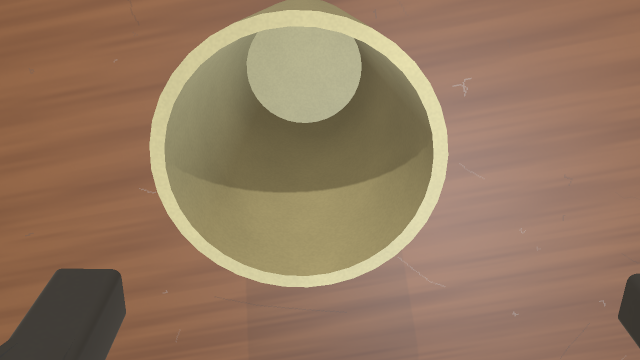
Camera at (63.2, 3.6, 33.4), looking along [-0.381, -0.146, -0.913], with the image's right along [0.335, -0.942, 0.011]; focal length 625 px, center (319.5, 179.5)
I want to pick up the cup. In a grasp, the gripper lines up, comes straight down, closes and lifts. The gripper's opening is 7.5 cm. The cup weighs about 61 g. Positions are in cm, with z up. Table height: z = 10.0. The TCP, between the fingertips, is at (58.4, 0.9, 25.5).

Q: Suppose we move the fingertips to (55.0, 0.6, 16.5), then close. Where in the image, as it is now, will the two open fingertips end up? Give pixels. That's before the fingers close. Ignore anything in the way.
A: (192, 214) and (439, 217)

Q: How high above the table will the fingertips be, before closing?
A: 6.5 cm

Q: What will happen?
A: It slips out as the fingers close.
